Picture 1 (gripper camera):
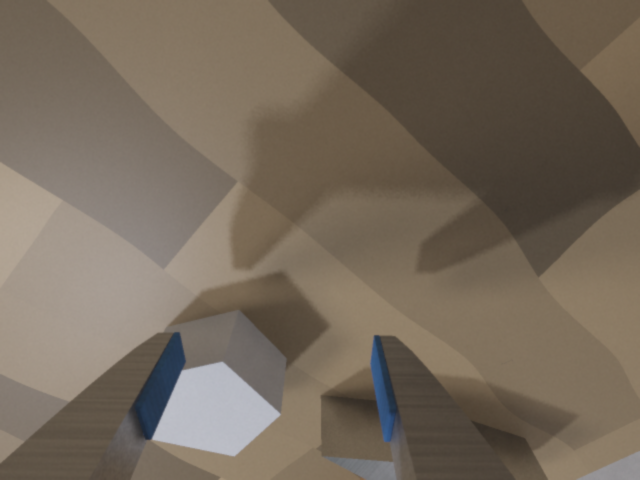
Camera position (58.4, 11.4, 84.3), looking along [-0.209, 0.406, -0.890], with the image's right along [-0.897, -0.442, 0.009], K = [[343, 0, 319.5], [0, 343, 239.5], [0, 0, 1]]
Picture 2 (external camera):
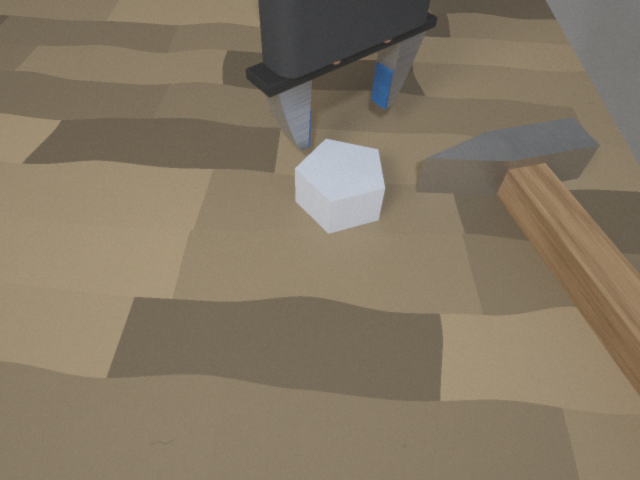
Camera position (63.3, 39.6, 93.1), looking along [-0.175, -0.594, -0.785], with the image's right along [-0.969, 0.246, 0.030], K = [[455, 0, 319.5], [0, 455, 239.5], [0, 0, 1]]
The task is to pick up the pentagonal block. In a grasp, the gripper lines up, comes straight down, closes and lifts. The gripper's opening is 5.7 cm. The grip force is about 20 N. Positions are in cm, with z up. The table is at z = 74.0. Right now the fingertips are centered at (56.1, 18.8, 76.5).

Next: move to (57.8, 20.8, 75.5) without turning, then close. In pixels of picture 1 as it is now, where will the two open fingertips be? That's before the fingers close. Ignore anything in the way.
(128, 348) and (296, 350)

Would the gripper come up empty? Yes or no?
No

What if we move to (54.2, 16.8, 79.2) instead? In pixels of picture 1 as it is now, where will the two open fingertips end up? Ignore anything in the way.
(253, 403) and (511, 406)

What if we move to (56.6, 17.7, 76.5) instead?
(177, 313) and (376, 316)

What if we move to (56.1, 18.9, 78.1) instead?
(161, 394) and (379, 396)

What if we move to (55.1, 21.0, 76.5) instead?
(195, 400) and (365, 401)
